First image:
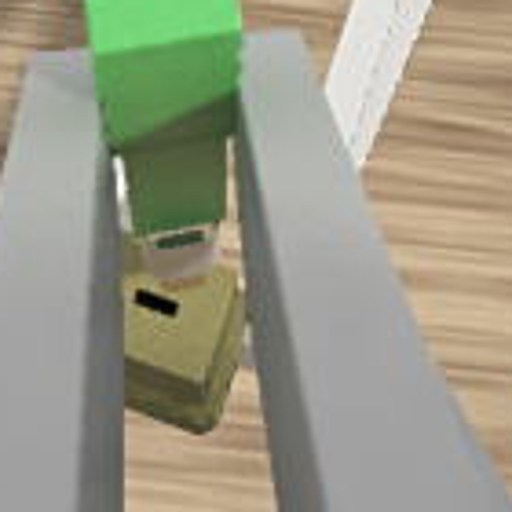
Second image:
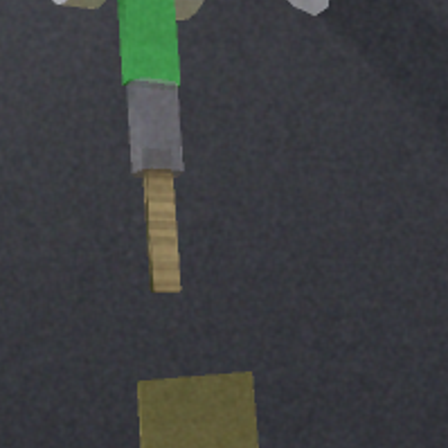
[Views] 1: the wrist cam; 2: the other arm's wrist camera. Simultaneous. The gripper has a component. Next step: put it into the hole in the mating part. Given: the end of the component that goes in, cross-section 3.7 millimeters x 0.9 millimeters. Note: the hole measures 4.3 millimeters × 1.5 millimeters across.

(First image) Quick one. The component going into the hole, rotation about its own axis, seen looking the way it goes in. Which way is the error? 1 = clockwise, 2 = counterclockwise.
2
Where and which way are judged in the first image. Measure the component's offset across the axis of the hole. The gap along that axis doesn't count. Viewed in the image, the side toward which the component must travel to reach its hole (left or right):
Left
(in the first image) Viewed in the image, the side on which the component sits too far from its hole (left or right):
Right
